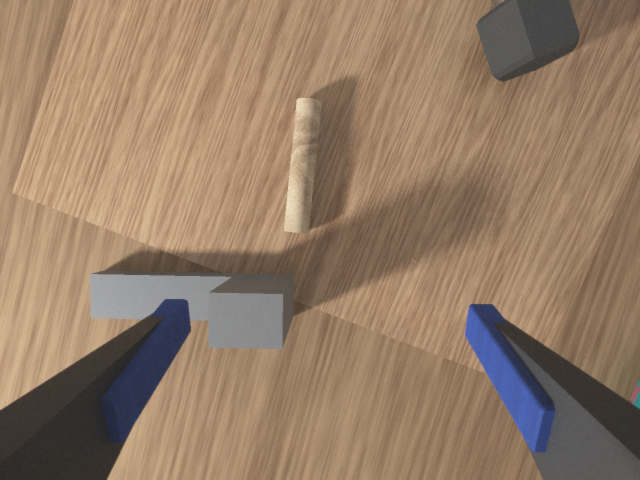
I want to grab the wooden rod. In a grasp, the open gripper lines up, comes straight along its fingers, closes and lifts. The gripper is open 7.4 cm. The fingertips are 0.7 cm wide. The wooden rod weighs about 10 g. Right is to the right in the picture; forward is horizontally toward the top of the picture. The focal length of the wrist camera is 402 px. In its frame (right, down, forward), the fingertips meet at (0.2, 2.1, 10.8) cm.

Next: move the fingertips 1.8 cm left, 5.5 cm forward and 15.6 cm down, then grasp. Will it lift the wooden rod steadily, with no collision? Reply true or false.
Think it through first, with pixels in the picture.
Open fingertips: (243, 170) and (358, 171)
Their height above the table: 0.6 cm
Way in: clear.
The fingers overlap it by 1.1 cm from their tips.
Width at the pads: 1.6 cm
Once gripped, the pads press on it about 5° from head-on.
Weight: about 10 g
Center of mass: (302, 167)
The pads can hold that.
Answer: true

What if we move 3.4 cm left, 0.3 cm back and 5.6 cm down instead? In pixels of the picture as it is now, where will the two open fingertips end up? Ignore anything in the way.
(154, 287) and (334, 290)

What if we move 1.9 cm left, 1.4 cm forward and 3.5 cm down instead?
(170, 252) and (378, 254)

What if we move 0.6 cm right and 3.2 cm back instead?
(214, 429) and (485, 435)

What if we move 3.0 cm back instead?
(192, 421) and (463, 427)

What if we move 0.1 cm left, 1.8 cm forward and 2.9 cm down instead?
(215, 240) and (434, 243)

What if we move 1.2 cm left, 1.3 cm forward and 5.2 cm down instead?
(204, 248) and (390, 251)
